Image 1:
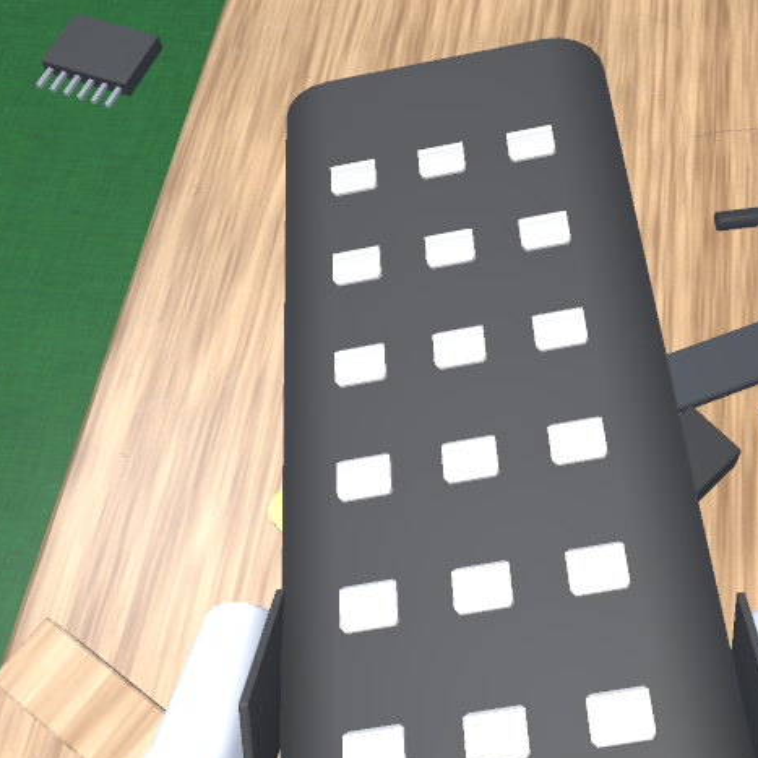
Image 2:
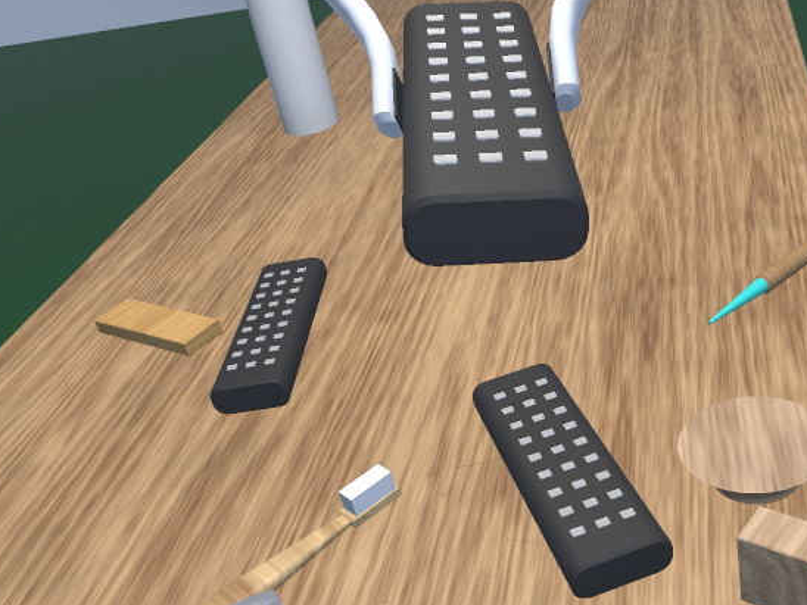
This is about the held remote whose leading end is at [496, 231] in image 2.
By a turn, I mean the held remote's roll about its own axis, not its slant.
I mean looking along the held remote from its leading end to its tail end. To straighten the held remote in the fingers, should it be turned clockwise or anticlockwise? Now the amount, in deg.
10° anticlockwise
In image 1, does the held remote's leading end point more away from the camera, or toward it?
away
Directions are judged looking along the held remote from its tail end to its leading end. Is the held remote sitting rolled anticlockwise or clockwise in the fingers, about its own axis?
anticlockwise
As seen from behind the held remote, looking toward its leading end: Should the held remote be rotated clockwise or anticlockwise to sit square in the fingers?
clockwise
